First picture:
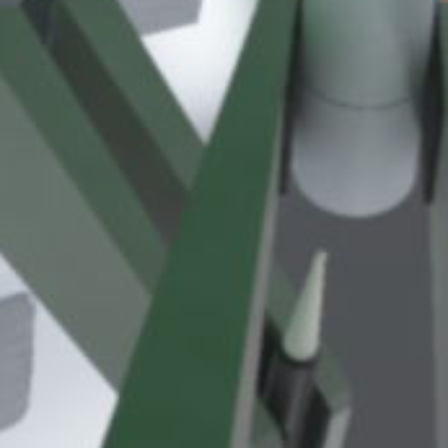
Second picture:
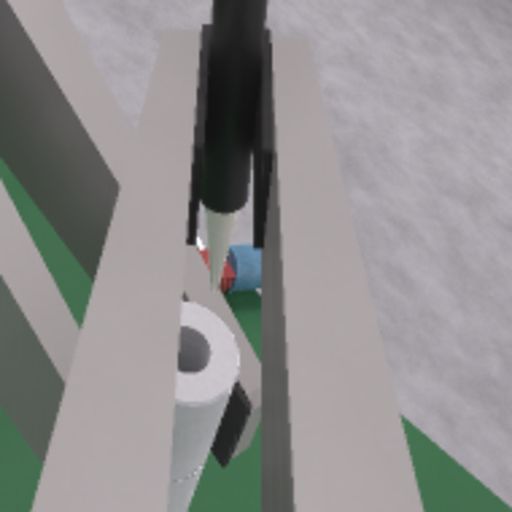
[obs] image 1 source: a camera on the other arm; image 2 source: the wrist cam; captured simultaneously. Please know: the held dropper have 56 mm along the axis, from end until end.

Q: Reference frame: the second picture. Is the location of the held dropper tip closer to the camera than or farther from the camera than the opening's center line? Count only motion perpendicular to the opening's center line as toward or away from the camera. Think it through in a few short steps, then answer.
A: The second picture: tip at (214, 288), opening at (186, 349)
The first picture: tip at (321, 250), opening at (354, 167)
Let g be the gap along the axis, d the offset away from the second picture's camera, and s the offset to the right in the second picture
s ≈ 1.0 mm
In the second picture it looks 8.5 mm out along the axis: 0.63 g + 0.78 d = 8.5
In the first picture it looks -3.8 mm across the axis (right is positive): 0.84 d + 0.55 s = -3.8
Solving: g = 19.9 mm, d = -5.2 mm
Answer: closer
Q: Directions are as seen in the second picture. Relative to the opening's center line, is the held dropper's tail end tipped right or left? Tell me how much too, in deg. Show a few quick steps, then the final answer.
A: Tip at (214, 288)
30 mm back along its center line: (229, 124)
If it were straight, that would be at (269, 132)
The difference has a component of 40.2 px left
At about 7.39 px/mm, that's 40.2 / 7.39 = 5.4 mm
Its tail end leans asin(5.4 / 30) = 10° that way, so its tip points right
Answer: 10° left
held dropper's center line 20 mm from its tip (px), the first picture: (296, 361)
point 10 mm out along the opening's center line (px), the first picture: (349, 222)
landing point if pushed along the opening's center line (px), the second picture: (182, 381)
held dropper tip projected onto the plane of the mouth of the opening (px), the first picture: (329, 146)
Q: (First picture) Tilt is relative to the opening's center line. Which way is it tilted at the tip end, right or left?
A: right
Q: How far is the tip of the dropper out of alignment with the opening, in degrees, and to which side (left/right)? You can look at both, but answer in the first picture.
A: 7 degrees, right
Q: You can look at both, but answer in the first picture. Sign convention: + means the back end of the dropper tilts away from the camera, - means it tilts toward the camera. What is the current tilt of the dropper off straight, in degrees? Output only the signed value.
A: -8
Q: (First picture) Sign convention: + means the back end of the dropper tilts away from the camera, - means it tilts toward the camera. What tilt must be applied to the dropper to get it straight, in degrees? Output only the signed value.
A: +8
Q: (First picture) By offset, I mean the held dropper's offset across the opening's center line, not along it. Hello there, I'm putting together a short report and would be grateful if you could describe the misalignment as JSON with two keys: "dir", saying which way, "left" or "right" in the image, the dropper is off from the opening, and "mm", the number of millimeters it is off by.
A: {"dir": "left", "mm": 3.8}
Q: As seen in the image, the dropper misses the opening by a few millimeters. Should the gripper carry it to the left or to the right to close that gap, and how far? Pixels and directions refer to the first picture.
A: To the right, 3.8 mm
